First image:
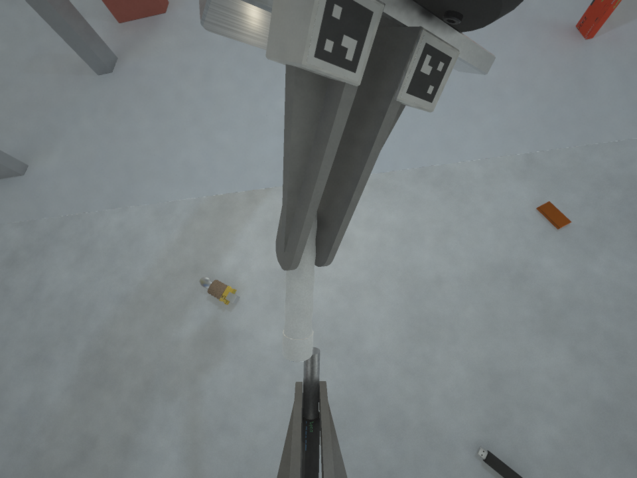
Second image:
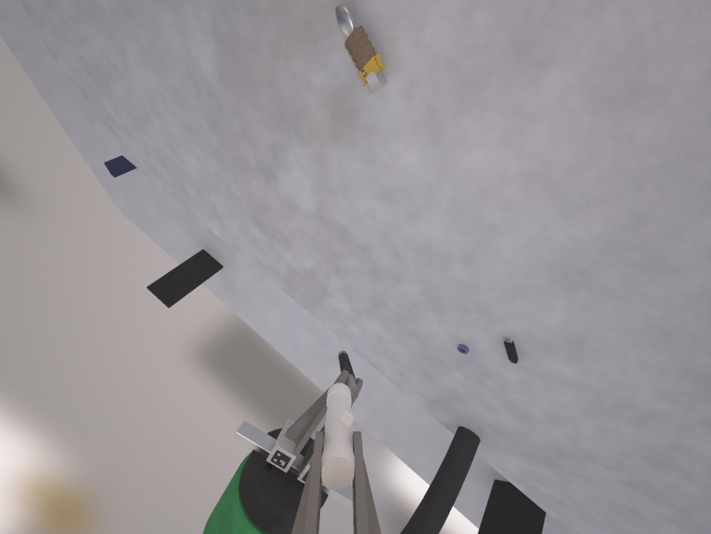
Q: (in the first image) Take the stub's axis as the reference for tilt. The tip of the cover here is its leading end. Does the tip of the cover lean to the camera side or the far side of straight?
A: It leans to the far side, by 6°.
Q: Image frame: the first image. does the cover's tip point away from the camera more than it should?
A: yes
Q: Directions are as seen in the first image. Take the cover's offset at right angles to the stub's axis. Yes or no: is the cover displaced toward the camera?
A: Yes
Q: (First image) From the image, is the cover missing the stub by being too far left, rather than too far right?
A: Yes
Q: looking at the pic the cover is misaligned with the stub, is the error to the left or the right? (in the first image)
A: to the left
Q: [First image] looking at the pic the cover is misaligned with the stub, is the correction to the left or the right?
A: to the right
